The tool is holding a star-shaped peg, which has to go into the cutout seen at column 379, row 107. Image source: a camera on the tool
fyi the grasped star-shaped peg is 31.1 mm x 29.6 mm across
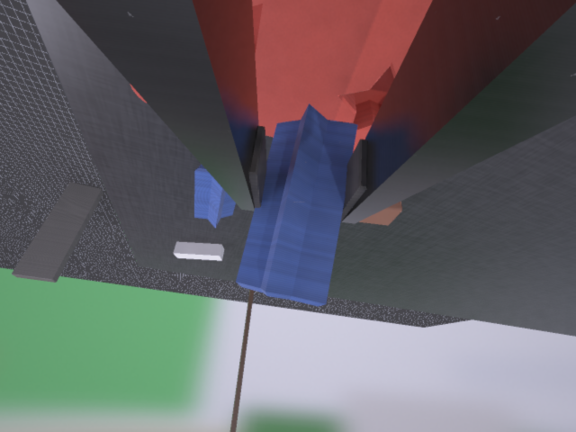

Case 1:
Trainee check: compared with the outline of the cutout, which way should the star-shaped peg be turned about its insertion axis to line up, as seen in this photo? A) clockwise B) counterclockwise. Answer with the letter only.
A

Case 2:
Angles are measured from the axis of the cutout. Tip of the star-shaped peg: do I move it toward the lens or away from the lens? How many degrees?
Away from the lens, 15°

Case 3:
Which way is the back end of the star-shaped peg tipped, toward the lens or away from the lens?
Away from the lens

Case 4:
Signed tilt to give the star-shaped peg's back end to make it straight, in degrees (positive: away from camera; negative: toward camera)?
-15°

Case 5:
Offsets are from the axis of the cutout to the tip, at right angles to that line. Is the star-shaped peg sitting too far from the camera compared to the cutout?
No

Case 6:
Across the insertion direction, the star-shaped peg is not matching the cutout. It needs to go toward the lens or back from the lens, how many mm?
Back from the lens, 10.2 mm.

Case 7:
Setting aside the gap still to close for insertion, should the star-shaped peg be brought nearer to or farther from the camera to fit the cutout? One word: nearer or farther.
farther

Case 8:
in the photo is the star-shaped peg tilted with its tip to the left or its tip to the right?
right

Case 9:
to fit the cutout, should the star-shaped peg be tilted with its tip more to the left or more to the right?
left

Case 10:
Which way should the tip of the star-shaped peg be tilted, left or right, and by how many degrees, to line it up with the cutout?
Left, 14 degrees

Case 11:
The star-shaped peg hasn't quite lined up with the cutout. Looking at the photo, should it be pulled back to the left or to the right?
It should be pulled back to the right.
